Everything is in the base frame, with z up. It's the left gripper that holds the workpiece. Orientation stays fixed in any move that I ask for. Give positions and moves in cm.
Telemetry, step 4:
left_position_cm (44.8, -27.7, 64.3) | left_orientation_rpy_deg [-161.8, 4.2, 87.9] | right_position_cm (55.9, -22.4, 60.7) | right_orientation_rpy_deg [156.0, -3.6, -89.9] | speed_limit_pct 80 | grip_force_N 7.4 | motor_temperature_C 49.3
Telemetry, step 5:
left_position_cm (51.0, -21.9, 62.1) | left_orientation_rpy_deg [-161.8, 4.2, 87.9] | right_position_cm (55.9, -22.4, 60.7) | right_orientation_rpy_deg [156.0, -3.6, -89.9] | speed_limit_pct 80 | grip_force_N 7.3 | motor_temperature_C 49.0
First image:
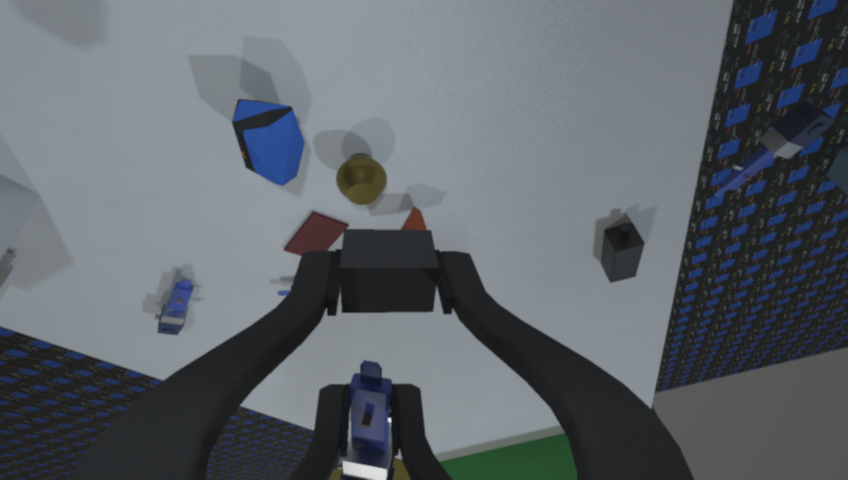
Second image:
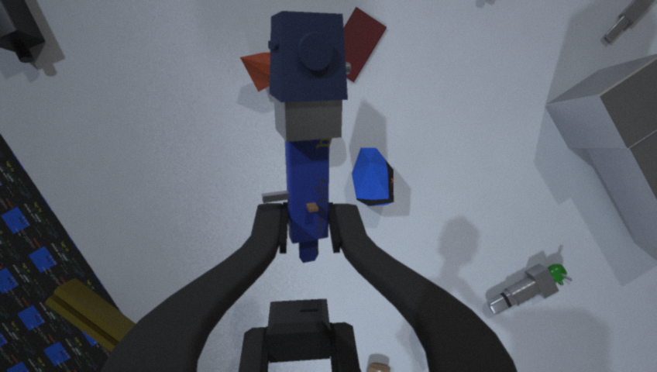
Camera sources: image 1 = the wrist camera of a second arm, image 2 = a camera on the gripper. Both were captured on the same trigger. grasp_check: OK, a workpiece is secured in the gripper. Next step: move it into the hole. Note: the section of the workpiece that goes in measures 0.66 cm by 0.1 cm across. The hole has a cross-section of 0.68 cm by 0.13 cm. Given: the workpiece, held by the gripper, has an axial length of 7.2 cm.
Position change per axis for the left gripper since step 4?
(6.2, 5.8, -2.2)

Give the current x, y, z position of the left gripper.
(51.0, -21.9, 62.1)

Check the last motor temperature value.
49.0 C
